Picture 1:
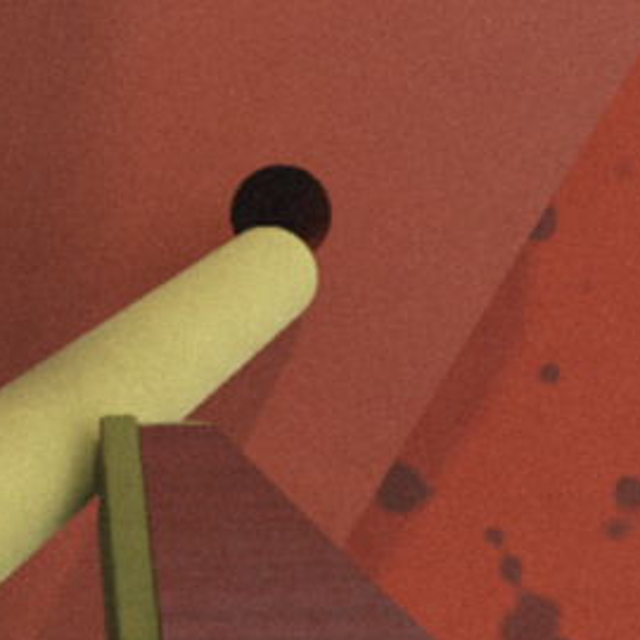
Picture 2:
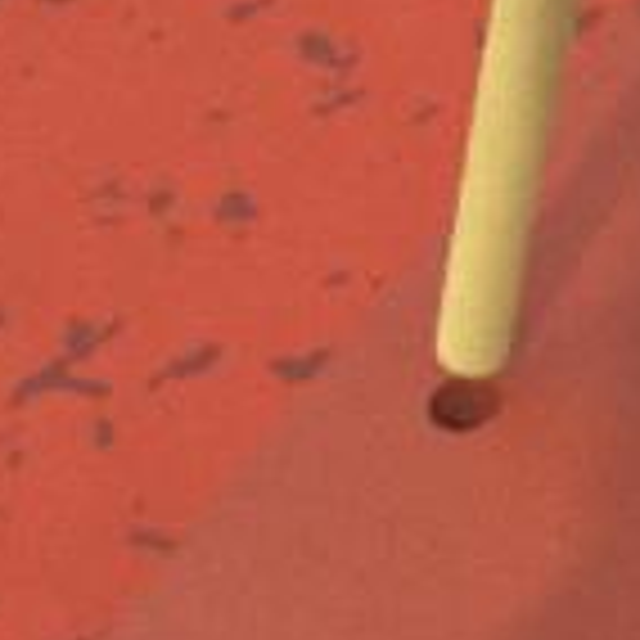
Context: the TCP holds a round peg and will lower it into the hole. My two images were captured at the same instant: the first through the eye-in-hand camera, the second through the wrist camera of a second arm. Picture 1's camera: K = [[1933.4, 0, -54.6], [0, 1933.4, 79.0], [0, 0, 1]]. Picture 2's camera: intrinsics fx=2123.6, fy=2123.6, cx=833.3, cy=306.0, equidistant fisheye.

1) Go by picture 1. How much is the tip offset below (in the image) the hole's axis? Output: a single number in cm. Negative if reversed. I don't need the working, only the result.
0.27

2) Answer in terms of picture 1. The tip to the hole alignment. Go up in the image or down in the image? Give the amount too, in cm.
0.27 cm up

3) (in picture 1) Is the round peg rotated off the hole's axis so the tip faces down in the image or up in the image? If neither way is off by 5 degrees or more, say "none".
none

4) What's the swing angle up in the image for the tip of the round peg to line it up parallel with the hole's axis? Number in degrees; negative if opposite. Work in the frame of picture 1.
-1
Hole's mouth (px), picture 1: [280, 214]
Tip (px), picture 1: [268, 275]
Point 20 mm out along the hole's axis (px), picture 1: [336, 286]
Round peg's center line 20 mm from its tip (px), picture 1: [153, 362]
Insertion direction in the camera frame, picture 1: [0.06, -0.08, 1.00]
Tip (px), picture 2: [472, 349]
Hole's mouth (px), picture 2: [464, 402]
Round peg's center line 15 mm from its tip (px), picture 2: [502, 179]
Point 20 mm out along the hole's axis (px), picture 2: [394, 175]
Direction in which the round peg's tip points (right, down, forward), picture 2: [-0.24, 0.71, 0.66]
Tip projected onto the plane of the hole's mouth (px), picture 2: [478, 371]
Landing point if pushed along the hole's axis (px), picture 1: [264, 267]
